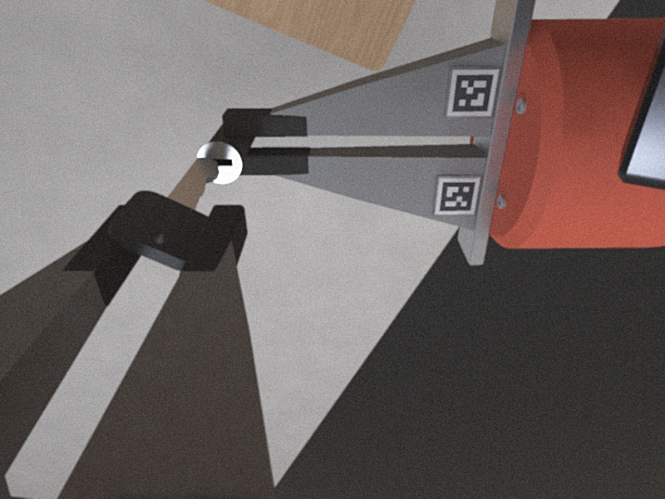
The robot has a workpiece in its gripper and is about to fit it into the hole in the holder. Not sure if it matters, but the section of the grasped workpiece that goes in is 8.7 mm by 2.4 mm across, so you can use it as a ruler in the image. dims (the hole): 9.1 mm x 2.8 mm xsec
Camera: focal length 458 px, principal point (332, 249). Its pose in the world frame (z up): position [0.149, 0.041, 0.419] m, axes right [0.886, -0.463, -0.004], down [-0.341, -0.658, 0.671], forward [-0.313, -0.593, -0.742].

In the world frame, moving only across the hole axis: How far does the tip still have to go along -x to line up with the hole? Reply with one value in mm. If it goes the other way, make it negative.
-2
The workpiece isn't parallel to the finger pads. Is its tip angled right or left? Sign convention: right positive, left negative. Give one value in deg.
1
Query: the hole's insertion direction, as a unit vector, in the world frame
[-0.07, -0.16, -0.98]
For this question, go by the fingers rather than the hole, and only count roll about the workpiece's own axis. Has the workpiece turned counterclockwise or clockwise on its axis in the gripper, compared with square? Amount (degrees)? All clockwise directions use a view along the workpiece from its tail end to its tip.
Clockwise, 29°
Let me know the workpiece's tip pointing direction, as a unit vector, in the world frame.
[-0.06, -0.17, -0.98]
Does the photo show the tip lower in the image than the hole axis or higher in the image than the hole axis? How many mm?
0 mm
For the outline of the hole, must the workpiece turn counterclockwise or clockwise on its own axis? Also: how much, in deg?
Counterclockwise, 29°
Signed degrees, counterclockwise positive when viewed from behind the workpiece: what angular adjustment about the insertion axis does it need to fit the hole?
+29
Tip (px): (211, 162)
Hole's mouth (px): (219, 162)
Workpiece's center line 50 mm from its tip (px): (159, 239)
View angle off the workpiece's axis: 27°
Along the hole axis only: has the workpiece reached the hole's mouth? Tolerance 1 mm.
Yes
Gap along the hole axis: 0 mm
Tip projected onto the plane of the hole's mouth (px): (211, 162)
